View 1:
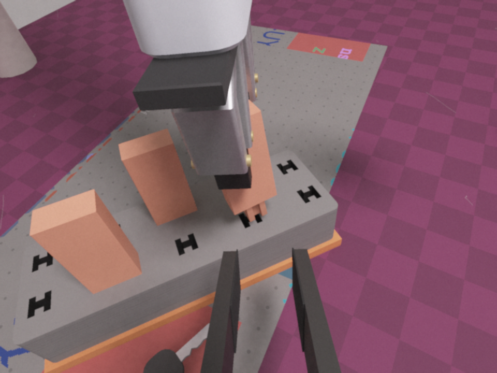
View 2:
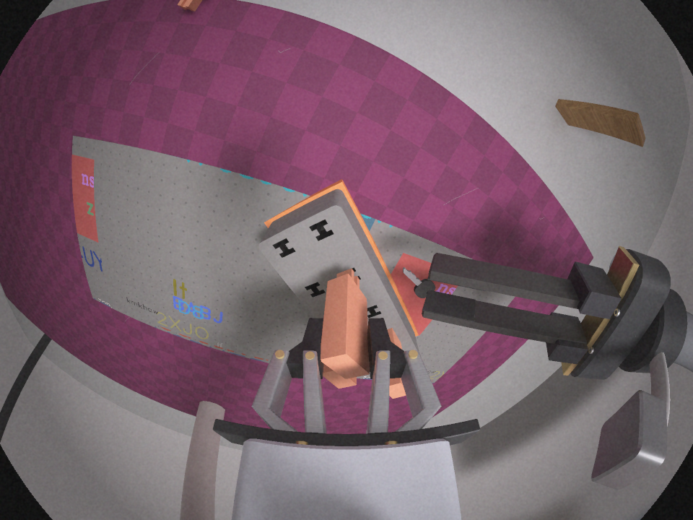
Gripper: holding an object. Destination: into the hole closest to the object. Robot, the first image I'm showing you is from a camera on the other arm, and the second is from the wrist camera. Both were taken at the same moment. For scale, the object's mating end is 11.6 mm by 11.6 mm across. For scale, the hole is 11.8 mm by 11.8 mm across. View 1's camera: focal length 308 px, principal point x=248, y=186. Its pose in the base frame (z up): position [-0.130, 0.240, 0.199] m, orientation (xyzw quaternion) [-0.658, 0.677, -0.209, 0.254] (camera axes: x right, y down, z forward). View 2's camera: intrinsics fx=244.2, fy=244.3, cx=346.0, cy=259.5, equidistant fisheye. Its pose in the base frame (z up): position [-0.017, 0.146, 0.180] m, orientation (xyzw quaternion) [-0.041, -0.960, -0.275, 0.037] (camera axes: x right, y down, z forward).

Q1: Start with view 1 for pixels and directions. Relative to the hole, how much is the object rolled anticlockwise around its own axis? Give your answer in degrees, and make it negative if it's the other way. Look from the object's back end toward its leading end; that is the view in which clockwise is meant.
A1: +1.7
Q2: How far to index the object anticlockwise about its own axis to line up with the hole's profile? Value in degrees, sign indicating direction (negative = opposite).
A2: -1.7
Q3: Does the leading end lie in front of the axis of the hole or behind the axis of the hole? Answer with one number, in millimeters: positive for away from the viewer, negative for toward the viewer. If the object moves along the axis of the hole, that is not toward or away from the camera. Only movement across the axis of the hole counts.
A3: +0.9
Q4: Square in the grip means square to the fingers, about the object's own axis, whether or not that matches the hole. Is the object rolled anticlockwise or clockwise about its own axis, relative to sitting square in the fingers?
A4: anticlockwise
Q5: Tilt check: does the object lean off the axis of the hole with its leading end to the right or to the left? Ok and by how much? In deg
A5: 4.7° right
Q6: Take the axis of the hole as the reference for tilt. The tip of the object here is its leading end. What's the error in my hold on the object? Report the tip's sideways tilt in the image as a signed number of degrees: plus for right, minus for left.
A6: 4.7°
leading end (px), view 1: x=254, y=212
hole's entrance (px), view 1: x=250, y=217
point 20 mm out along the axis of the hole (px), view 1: x=246, y=196
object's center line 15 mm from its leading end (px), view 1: x=250, y=195
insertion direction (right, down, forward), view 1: [0.11, 0.69, 0.72]
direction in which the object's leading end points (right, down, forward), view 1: [0.20, 0.70, 0.69]
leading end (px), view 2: x=348, y=276
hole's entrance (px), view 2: x=350, y=276
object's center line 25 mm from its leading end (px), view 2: x=347, y=303
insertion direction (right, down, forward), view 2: [0.00, -0.57, 0.82]
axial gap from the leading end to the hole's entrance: 3.9 mm
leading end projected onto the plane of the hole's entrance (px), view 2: x=348, y=272
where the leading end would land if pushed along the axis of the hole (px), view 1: x=255, y=215
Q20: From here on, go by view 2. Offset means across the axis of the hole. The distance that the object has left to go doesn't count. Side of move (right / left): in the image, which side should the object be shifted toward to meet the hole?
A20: Right
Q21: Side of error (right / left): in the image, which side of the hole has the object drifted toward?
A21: Left
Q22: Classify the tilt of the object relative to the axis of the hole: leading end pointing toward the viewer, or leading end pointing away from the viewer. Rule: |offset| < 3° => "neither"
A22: toward
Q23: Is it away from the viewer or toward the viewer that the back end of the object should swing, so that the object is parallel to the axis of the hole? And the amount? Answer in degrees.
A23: 5.0° toward
